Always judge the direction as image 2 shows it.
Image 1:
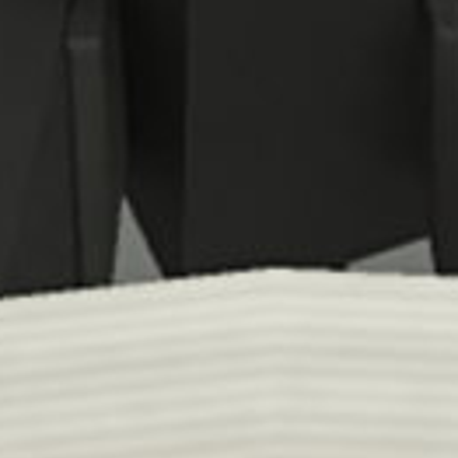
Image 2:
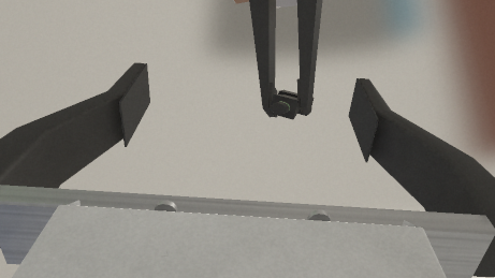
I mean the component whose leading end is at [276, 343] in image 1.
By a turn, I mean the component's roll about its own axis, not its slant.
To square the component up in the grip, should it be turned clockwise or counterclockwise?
counterclockwise
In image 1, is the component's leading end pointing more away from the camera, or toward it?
away
